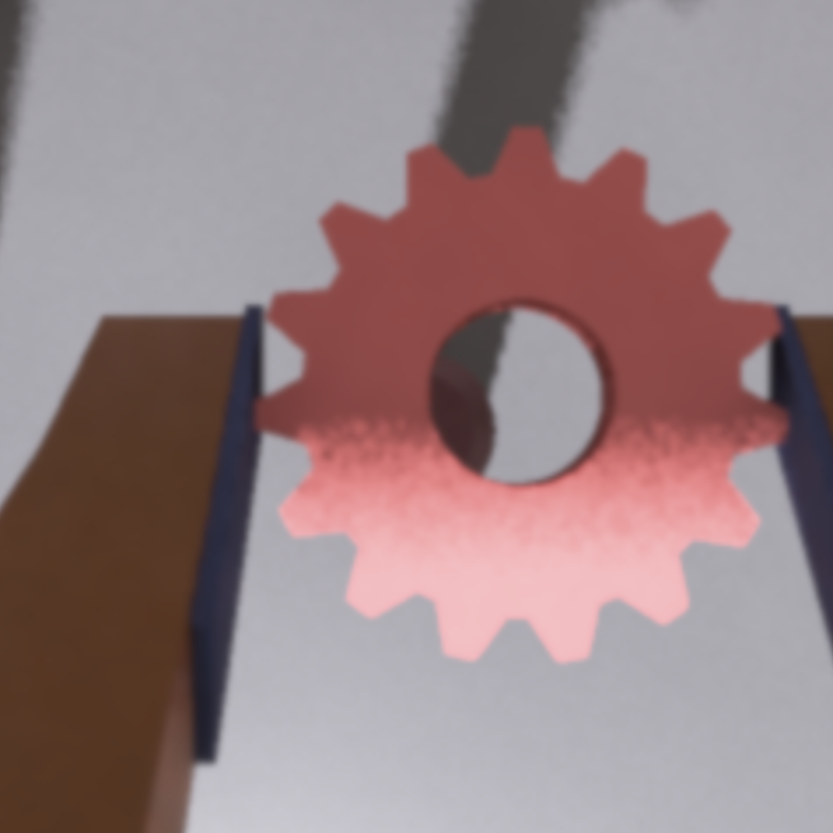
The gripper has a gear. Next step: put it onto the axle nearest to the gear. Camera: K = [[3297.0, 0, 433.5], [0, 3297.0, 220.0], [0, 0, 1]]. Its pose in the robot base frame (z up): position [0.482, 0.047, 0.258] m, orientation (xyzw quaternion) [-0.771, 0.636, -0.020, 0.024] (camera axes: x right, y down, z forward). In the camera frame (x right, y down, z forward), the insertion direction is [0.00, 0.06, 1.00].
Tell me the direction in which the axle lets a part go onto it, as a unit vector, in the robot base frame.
[0.00, 0.00, -1.00]
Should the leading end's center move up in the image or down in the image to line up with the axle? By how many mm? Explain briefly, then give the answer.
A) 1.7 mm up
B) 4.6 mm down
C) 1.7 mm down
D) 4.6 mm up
Leading end at (514, 396), axle at (416, 430)
Gap along the axis ≈ 7.0 mm
Pushed straight on, it lands at (511, 397)
Its miss has a component of 33.1 px up in the image
Scale that way ≈ 19.81 px/mm
Offset = 33.1 / 19.81 = 1.7 mm
Answer: C
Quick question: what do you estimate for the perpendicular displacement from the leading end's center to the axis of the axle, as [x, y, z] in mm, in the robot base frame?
[-2.6, 4.4, 0.0]
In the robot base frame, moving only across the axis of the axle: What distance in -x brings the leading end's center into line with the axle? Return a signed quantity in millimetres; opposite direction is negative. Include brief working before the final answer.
Move right ≈ -4.8 mm, along [0.19, -0.98, 0.00]
Move down in the image ≈ 1.7 mm, along [-0.98, -0.19, 0.00]
x: -4.8 × 0.19 + 1.7 × -0.98 = -2.6 mm
Answer: 2.6
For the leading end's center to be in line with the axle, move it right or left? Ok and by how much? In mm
left, 4.8 mm
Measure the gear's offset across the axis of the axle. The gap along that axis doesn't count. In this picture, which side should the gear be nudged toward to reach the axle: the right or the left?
It should be nudged toward the left.
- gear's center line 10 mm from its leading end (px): (519, 394)
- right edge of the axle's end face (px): (474, 430)
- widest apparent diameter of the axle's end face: 117 px
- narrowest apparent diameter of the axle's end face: 115 px
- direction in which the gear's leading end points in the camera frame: [0.00, 0.06, 1.00]
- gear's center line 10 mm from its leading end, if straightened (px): (519, 394)
